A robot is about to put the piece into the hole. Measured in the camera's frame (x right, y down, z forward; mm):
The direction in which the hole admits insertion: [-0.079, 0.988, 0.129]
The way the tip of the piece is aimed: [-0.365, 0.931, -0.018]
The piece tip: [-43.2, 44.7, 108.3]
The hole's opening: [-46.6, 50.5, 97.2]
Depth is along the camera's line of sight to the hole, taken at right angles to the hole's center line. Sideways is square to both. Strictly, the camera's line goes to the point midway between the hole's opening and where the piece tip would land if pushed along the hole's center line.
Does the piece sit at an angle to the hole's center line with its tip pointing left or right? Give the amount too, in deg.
18.8° left

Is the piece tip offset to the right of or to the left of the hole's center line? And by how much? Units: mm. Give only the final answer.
7 mm right

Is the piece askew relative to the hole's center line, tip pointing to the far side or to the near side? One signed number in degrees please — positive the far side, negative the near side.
-0.9

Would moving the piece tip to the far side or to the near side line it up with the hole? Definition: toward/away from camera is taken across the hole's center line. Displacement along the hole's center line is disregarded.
Near side
